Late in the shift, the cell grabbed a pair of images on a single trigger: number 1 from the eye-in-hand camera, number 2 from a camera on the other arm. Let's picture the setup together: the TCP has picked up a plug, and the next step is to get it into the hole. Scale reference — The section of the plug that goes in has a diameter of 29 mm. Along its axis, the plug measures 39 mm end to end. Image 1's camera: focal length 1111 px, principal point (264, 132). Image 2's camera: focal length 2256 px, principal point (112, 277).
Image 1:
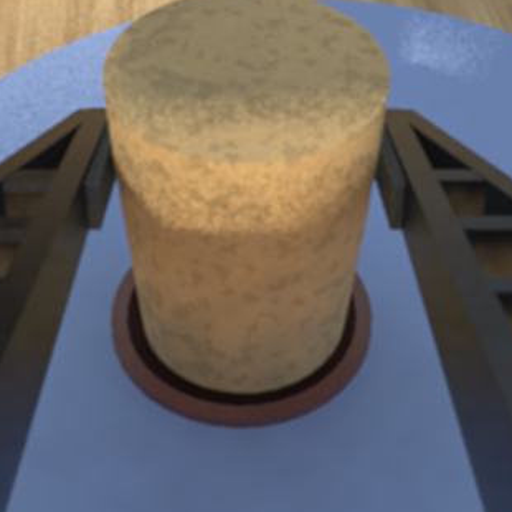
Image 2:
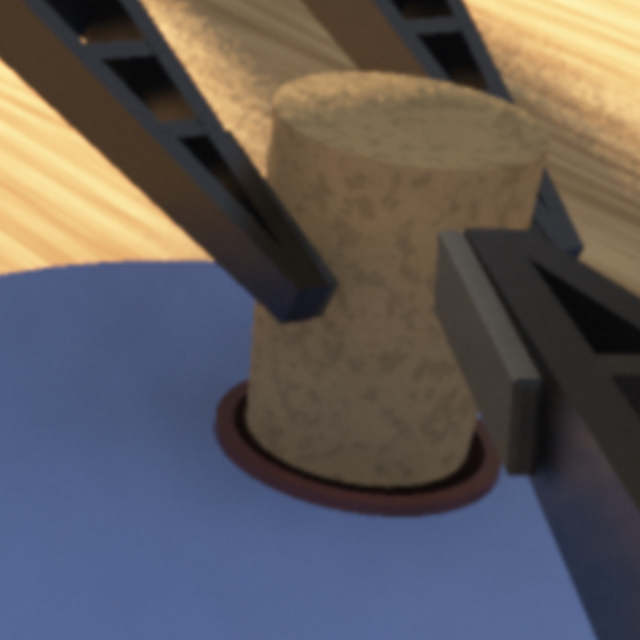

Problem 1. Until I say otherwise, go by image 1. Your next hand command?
It's lined up and straight, so push it straight in.
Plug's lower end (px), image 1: (243, 310)
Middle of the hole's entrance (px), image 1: (241, 310)
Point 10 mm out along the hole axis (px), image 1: (242, 257)
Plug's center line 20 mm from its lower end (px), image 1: (245, 197)
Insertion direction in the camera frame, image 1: [-0.02, 0.77, 0.64]
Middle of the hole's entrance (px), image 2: (358, 432)
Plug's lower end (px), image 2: (356, 431)
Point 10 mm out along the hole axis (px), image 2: (372, 356)
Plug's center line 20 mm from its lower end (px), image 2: (383, 275)
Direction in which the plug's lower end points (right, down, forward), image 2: [-0.11, 0.91, 0.40]
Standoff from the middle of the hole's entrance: 0.2 mm
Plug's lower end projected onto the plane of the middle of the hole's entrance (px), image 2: (356, 432)
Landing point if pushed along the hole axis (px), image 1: (243, 311)

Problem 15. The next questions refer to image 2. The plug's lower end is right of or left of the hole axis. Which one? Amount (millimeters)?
0.2 mm left
